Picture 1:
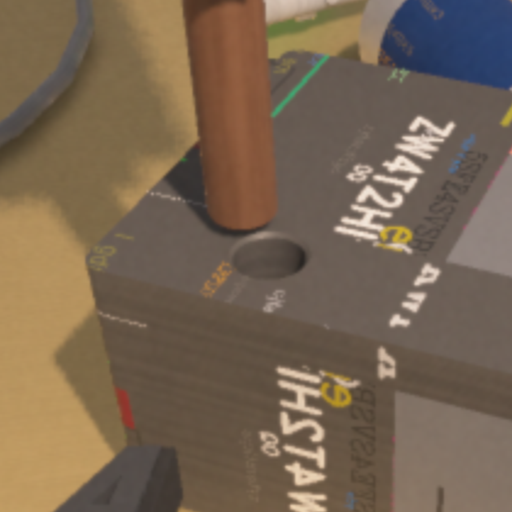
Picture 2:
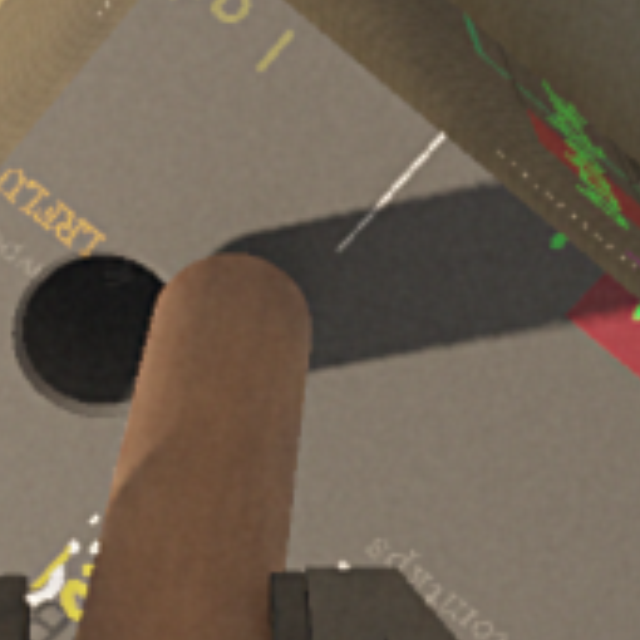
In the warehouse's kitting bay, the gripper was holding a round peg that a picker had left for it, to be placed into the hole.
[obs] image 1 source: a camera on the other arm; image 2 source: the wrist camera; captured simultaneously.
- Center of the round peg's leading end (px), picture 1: (242, 206)
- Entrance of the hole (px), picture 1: (269, 255)
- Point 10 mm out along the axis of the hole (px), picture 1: (263, 182)
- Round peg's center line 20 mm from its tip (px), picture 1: (228, 59)
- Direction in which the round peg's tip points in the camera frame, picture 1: [-0.04, 0.61, 0.79]
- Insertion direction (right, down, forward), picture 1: [-0.02, 0.68, 0.73]
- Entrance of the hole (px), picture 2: (102, 334)
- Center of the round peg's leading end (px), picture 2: (231, 329)
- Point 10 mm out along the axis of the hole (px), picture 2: (100, 403)
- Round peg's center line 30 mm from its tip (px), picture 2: (190, 561)
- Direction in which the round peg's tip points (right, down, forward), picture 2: [0.11, -0.48, 0.87]
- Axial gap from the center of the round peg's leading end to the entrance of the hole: 2.7 mm
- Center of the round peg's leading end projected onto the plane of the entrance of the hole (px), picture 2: (230, 311)
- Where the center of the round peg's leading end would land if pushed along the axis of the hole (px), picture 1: (244, 225)
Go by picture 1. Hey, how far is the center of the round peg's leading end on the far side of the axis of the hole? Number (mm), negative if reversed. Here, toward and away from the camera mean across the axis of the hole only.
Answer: 6.8
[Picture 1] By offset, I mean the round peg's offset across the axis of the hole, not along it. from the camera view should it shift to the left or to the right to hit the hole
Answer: to the right
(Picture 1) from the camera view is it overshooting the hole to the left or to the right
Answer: to the left
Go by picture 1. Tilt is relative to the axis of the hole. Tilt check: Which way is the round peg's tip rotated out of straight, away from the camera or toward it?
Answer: The tip is rotated 5° away from the camera.
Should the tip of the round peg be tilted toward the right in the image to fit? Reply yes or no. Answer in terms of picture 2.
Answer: no
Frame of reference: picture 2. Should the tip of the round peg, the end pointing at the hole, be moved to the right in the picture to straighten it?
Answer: No
